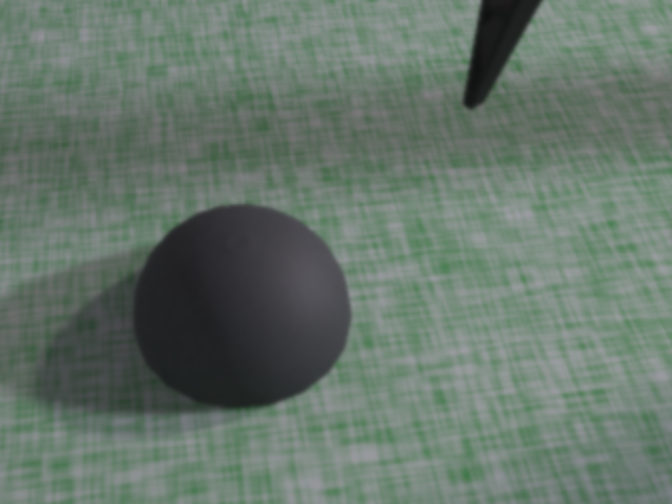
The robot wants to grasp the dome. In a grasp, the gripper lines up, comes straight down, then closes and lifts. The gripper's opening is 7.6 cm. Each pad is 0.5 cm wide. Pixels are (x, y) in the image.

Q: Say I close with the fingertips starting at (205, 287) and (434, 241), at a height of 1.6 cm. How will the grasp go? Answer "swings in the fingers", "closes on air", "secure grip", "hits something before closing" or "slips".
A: hits something before closing
